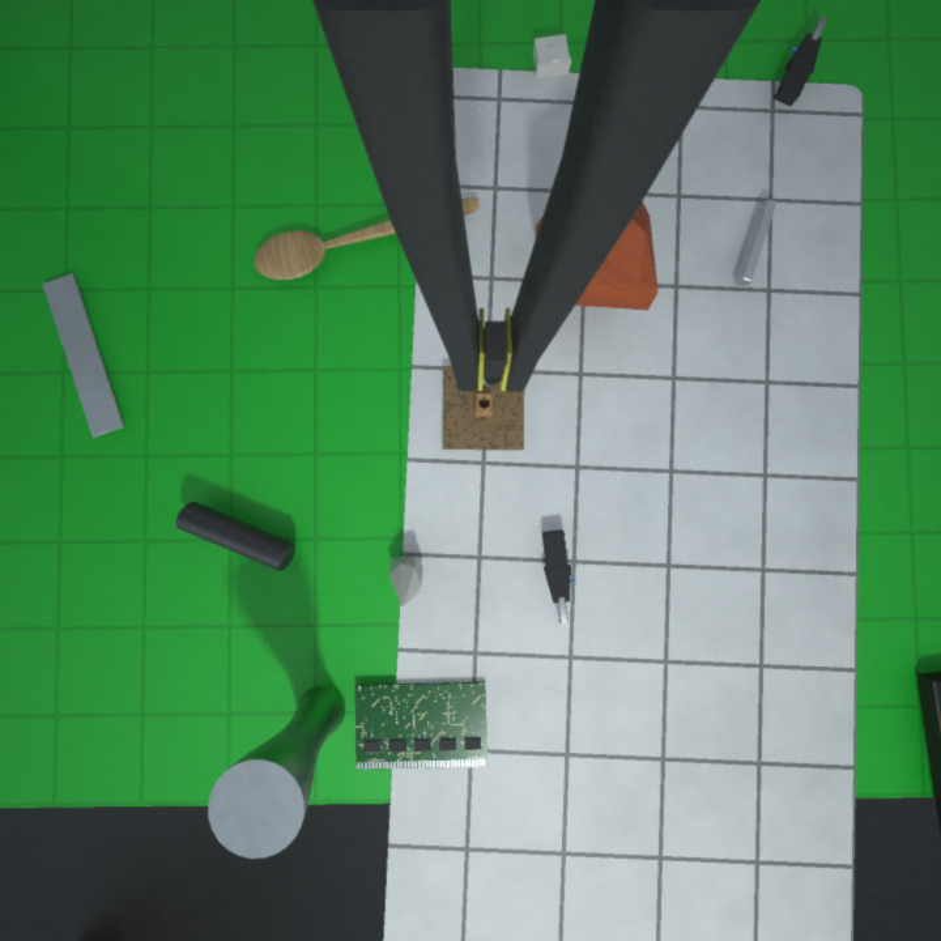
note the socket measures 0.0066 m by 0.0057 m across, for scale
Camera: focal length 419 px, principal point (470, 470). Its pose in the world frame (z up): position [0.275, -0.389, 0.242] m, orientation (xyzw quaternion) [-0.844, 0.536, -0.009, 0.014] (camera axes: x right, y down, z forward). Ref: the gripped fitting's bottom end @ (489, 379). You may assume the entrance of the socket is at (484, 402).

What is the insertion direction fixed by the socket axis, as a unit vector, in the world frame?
[0.00, 0.00, -1.00]

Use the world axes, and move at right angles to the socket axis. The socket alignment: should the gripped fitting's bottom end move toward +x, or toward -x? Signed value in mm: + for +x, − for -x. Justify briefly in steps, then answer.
Move to the right ≈ 0.0 mm, along [0.42, -0.91, 0.00]
Move toward the bottom of the picture ≈ -1.7 mm, along [-0.91, -0.42, 0.00]
x: 0.0 × 0.42 + -1.7 × -0.91 = 1.5 mm
So: 1.5

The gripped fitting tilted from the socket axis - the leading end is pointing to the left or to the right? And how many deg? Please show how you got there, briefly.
Leading end at (489, 379)
50 mm back along its center line: (496, 341)
If it were straight, that would be at (496, 335)
The difference has a component of 0.3 px to the left
At about 3.55 px/mm, that's 0.3 / 3.55 = 0.1 mm
Its back end leans asin(0.1 / 50) = 0° that way
So: 0°

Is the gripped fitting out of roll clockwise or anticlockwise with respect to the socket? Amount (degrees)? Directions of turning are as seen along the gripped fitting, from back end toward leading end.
Can't tell exactly from this view: probably between 21° clockwise and 9° anticlockwise. I'd look again from closer, or from another side.

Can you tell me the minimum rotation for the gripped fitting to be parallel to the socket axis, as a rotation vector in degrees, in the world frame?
[-1, 2, 0]

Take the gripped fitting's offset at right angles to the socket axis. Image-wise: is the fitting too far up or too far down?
Too far down

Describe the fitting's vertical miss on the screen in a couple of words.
Too far down

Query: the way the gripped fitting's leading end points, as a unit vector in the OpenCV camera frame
[0.00, 0.00, 1.00]

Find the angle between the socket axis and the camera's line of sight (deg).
11°

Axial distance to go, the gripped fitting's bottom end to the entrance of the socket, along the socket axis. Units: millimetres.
Hard to tell from nearly end-on: about 46 to 70 mm. A side view would help.

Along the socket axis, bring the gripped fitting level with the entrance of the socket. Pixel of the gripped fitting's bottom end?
(484, 405)

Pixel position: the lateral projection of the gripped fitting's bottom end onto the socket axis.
(489, 375)
